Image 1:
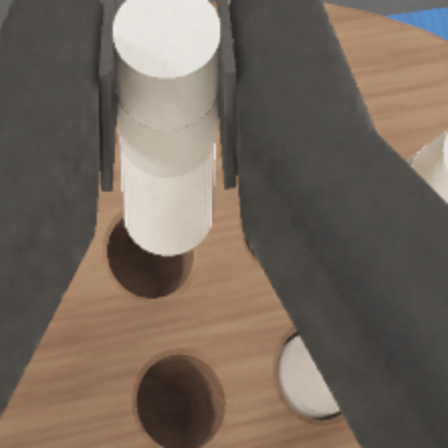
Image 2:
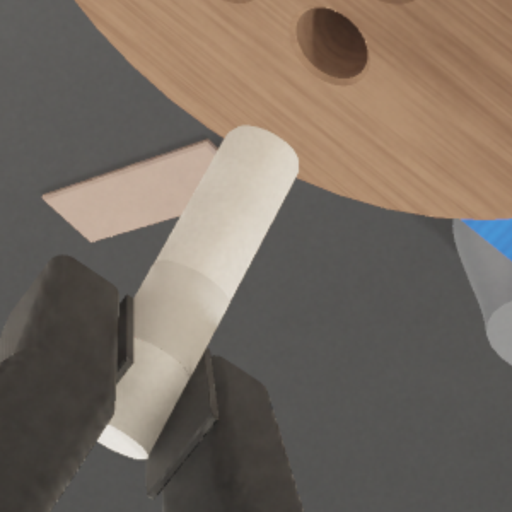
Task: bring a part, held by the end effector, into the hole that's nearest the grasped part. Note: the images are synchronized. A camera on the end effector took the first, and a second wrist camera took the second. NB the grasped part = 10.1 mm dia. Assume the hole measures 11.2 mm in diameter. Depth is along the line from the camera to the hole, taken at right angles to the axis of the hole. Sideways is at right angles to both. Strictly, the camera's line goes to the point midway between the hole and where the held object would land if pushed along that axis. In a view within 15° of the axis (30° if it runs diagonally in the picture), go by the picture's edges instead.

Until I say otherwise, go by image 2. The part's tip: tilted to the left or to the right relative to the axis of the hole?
Left
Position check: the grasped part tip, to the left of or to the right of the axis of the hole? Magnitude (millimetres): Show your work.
Tip at [265, 148], hole at [328, 46]
Gap along the axis ≈ 20.8 mm
Pushed straight in, it lands at [348, 61]
Its miss has a component of 24.2 px to the right
Scale that way ≈ 7.41 px/mm
Offset = 24.2 / 7.41 = 3.3 mm
So: Right, 3.3 mm
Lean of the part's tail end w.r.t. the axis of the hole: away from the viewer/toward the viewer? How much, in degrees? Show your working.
If it were straight, the part would be seen about 51° from end-on
It's seen about 64° from end-on
Its tail end leans 64 - 51 = 13° away from the viewer, so its tip points toward the viewer
So: Away, 13 deg
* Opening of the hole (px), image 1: [151, 251]
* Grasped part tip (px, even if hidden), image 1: [168, 216]
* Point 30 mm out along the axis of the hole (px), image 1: [217, 190]
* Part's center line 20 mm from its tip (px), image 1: [167, 135]
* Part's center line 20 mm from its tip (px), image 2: [193, 279]
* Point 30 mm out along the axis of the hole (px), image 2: [204, 173]
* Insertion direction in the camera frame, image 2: [0.57, -0.57, 0.60]
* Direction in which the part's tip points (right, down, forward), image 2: [0.45, -0.79, 0.42]
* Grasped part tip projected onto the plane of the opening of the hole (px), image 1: [126, 257]
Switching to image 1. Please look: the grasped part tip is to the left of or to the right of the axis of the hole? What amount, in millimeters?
Left, 3.2 mm
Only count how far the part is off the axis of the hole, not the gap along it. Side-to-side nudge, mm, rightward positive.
3.2 mm
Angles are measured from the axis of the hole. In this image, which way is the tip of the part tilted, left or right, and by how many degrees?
Right, 15 degrees
